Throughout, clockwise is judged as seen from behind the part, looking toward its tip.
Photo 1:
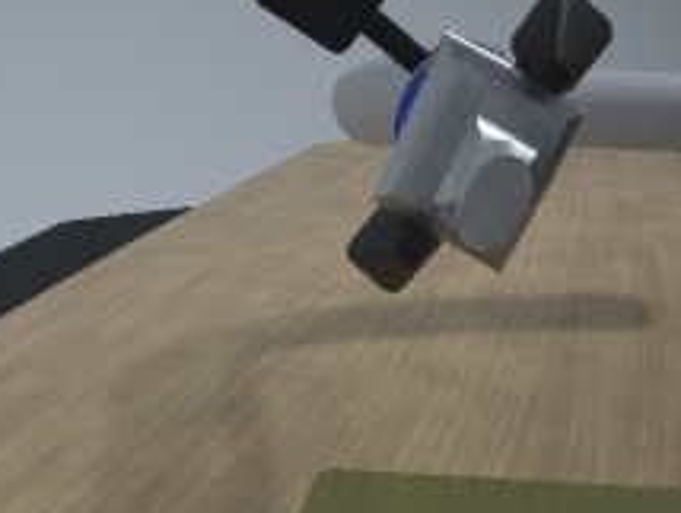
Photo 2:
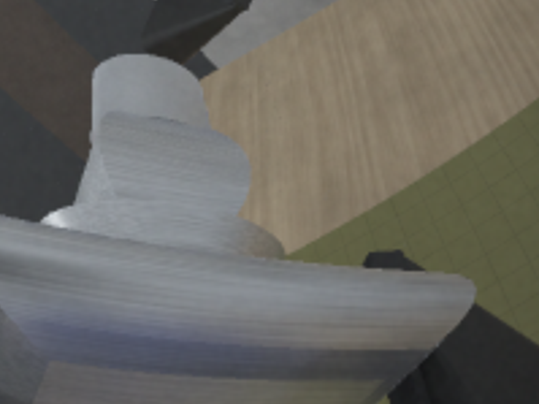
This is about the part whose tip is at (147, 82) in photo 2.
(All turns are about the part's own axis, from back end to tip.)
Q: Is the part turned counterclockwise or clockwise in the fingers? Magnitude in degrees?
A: clockwise, 13°

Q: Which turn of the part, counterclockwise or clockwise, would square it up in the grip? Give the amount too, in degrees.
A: counterclockwise, 13°
